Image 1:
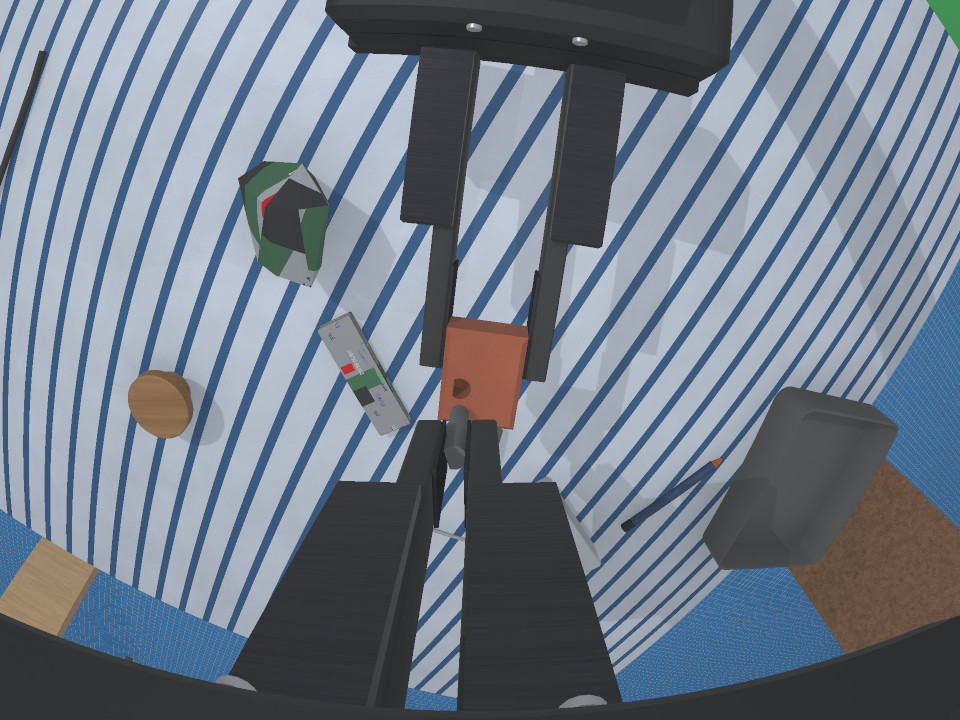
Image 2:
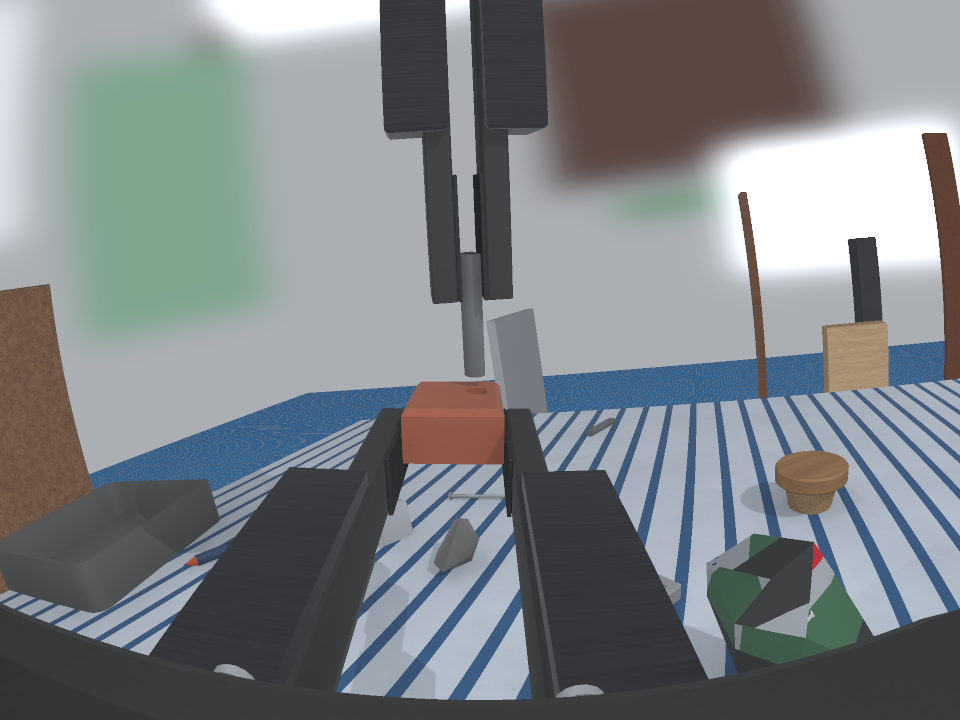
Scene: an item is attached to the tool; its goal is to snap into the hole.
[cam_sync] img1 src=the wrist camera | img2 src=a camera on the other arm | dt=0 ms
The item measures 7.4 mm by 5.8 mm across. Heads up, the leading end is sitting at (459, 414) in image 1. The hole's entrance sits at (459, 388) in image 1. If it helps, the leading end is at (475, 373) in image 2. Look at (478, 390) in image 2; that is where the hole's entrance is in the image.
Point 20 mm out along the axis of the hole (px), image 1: (453, 413)
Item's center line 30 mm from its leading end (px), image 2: (471, 284)
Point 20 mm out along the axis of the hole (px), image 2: (478, 328)
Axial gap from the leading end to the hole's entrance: 3.8 mm
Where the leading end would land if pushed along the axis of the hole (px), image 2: (475, 384)
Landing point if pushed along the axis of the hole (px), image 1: (460, 410)
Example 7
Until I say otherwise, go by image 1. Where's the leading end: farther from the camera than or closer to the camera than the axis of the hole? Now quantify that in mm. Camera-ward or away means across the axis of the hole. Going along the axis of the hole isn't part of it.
Farther, 8.4 mm
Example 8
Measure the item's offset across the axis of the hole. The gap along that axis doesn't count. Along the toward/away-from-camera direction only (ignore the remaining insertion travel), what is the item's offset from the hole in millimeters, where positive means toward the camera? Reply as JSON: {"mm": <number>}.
{"mm": -8.4}
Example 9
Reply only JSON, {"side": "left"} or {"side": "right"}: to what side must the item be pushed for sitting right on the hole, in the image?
{"side": "left"}
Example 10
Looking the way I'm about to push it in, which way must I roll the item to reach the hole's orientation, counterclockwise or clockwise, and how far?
Clockwise, 23°.
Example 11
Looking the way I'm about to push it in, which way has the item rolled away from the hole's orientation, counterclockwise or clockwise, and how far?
Counterclockwise, 23°.
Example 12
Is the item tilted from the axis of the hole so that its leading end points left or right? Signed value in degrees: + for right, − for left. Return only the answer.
-1
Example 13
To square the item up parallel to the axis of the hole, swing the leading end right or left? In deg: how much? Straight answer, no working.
Right, 1°
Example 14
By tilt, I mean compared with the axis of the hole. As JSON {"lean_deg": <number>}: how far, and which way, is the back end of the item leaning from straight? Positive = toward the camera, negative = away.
{"lean_deg": 9}
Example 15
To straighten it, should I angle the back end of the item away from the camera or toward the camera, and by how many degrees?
Away from the camera, 9 degrees
